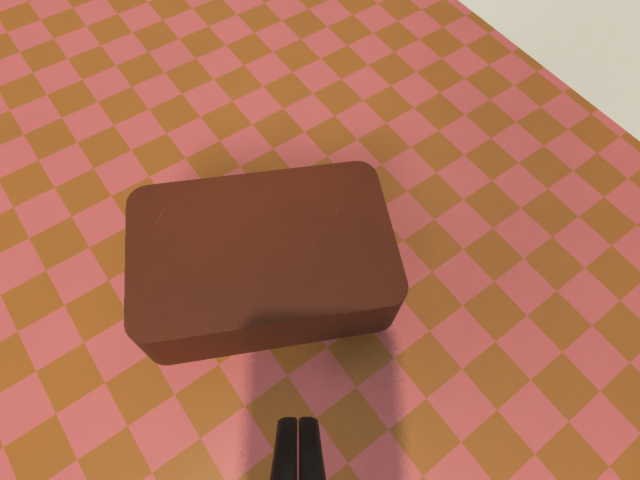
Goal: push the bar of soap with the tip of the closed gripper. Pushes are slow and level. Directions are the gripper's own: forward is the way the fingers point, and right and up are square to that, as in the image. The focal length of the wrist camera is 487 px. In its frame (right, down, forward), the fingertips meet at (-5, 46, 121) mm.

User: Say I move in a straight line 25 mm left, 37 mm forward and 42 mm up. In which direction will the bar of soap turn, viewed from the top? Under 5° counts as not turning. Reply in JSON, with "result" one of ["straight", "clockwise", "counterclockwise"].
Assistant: {"result": "clockwise"}

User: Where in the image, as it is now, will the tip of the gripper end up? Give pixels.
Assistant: (214, 227)
